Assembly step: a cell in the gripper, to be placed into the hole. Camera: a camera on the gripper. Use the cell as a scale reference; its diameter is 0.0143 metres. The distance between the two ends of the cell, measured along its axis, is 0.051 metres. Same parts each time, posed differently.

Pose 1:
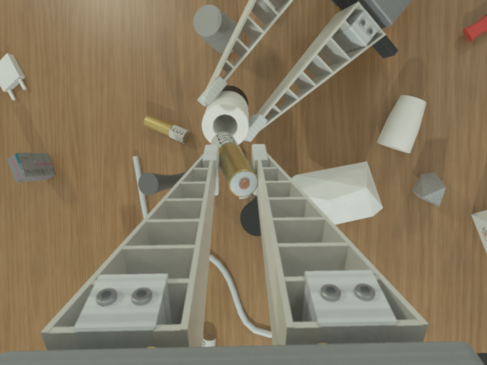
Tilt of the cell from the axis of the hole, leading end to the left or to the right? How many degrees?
Left, 15 degrees
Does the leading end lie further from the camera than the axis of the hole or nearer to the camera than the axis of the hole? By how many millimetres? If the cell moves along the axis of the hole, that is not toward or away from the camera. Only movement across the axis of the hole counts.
Further, 2.1 mm
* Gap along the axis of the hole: 23.3 mm

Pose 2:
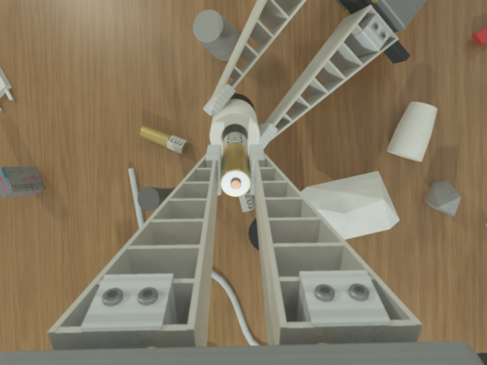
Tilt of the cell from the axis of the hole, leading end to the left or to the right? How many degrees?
0 degrees
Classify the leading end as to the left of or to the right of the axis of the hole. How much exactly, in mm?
Right, 0.1 mm
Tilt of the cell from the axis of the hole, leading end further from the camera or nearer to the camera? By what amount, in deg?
Nearer, 1 degree
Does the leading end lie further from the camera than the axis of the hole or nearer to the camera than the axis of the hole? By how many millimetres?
Further, 2.2 mm
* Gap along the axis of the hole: 4.9 mm

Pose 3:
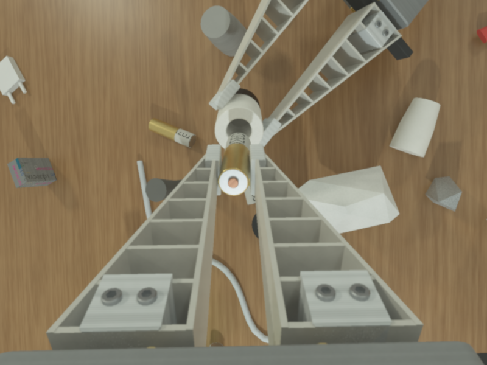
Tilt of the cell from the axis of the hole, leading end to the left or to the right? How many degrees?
Right, 2 degrees
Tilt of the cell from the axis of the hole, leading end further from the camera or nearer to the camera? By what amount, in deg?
Further, 1 degree
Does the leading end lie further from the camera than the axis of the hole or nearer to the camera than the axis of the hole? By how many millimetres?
Further, 3.2 mm
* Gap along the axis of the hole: 13.7 mm

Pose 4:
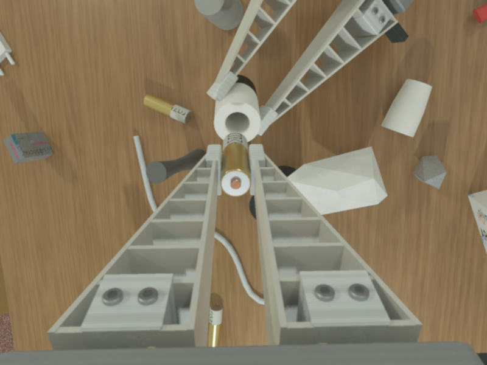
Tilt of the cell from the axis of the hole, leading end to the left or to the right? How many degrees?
0 degrees
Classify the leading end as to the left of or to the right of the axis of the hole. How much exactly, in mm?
Left, 1.7 mm
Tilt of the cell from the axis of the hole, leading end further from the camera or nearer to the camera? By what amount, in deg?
Further, 8 degrees
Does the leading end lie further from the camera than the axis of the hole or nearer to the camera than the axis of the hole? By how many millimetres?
Further, 1.1 mm
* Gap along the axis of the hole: 23.4 mm

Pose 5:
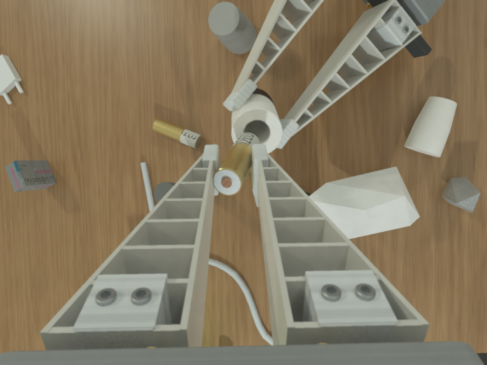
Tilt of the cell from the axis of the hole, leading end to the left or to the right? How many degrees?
Right, 13 degrees
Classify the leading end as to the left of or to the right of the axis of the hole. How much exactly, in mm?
Left, 5.8 mm
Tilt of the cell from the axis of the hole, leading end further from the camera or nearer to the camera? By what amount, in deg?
Further, 2 degrees
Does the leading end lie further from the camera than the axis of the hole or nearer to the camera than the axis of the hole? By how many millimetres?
Further, 4.4 mm
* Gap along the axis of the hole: 3.9 mm

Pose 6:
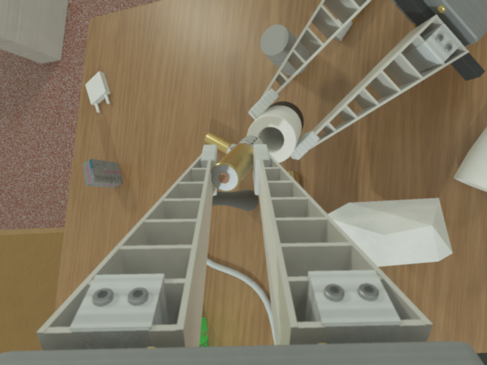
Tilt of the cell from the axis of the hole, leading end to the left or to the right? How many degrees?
Right, 2 degrees
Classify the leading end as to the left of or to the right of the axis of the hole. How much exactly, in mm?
Left, 9.6 mm
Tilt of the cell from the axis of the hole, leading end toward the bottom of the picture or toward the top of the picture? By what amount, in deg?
Up, 1 degree
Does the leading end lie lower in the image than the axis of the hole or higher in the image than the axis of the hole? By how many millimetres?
Lower, 2.6 mm
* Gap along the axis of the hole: 8.2 mm

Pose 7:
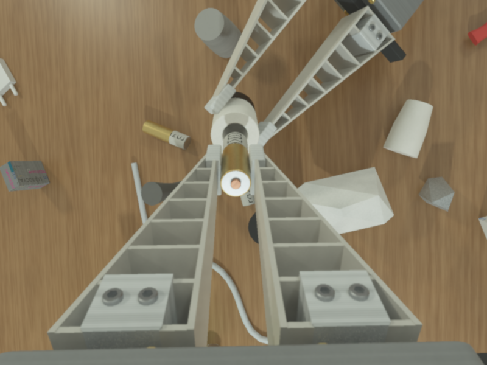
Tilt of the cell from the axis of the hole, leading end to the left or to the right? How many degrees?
0 degrees
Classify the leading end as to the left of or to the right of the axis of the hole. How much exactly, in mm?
0.0 mm
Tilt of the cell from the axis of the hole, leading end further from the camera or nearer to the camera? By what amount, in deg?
0 degrees
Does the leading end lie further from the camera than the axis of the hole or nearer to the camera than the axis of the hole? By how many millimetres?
0.0 mm
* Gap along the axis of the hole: 13.1 mm

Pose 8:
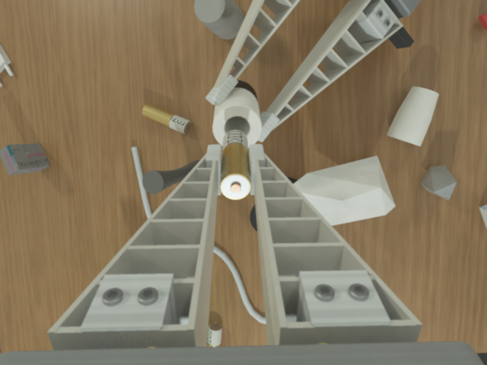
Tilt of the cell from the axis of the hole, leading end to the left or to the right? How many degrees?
0 degrees
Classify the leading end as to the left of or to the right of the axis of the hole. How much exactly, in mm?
Left, 1.3 mm
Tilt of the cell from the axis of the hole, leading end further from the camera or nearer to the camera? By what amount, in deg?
Further, 1 degree
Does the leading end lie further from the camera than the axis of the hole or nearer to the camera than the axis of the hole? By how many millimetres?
Further, 2.4 mm
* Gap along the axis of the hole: 11.8 mm
